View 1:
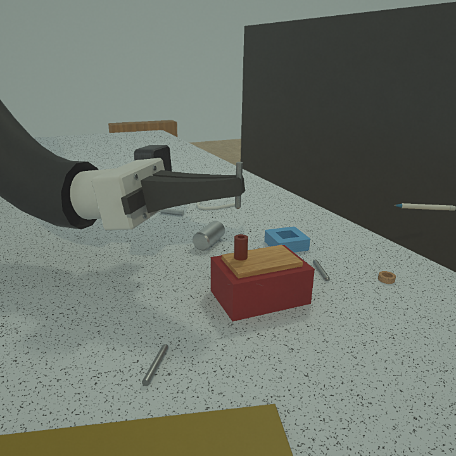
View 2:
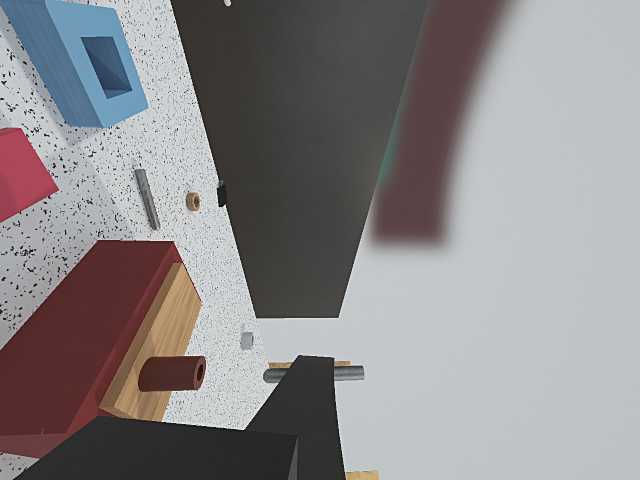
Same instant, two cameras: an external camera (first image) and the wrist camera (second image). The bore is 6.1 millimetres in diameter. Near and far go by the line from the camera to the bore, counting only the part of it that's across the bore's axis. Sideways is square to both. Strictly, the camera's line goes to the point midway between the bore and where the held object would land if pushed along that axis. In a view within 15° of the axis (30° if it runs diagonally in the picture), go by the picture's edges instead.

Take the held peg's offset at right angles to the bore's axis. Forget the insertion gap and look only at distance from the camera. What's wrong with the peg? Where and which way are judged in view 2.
Too close to the camera.
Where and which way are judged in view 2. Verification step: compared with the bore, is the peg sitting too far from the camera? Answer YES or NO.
NO
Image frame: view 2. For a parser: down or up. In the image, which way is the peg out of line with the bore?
down
